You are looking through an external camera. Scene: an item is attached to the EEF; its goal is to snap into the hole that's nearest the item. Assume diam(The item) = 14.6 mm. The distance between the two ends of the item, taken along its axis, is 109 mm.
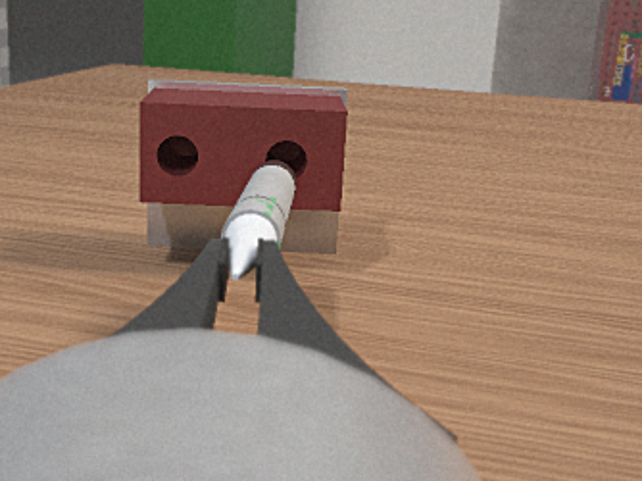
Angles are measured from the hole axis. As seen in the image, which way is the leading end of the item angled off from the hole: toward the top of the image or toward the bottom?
bottom
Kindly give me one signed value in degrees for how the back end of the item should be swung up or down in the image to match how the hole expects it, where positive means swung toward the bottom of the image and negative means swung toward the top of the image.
+3°
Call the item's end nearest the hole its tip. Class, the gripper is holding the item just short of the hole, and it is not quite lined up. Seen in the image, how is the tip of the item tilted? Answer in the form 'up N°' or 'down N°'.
down 3°
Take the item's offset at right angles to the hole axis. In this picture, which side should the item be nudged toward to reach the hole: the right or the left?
It should be nudged toward the right.
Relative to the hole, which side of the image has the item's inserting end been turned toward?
Right
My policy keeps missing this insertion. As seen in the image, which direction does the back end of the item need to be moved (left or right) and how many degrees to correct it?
Right, 4 degrees
